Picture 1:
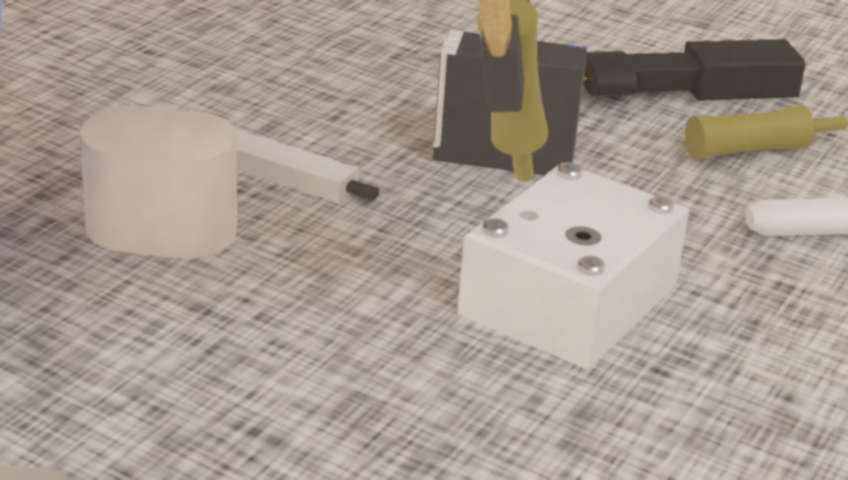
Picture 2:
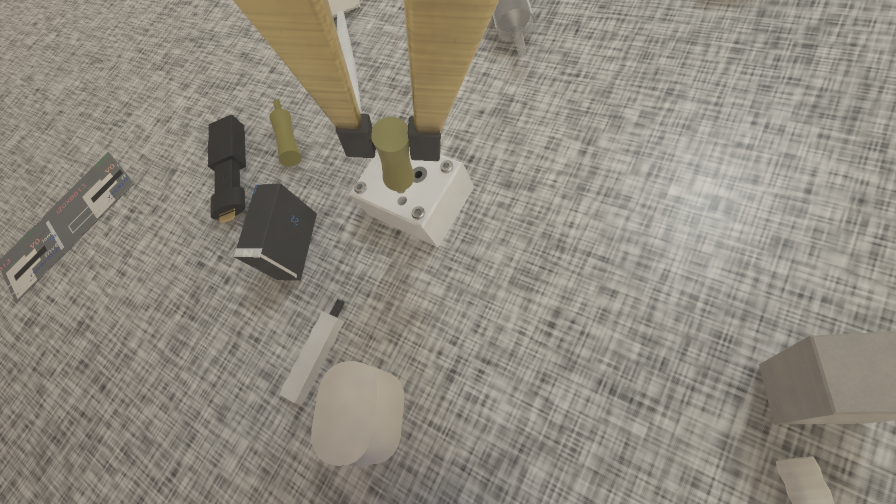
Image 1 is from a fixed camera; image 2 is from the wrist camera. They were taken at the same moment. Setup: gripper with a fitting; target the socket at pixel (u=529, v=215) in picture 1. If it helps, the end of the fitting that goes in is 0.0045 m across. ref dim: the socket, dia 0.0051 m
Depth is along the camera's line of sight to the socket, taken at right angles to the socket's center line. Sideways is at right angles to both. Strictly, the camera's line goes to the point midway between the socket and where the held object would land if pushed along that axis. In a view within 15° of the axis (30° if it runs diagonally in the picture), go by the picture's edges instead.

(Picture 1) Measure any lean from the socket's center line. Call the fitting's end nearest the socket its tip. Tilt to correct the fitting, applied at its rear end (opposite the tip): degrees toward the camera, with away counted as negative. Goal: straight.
-19°

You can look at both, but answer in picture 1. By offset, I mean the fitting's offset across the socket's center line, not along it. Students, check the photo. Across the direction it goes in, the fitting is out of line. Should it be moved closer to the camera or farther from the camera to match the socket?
Farther

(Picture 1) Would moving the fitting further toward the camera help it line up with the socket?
No

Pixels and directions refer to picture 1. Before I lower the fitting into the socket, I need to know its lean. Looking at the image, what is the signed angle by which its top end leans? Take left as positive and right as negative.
8°

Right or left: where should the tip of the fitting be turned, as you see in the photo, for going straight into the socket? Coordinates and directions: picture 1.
left

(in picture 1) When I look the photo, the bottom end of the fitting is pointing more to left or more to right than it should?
right

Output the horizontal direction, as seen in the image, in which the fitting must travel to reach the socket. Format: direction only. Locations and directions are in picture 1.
right
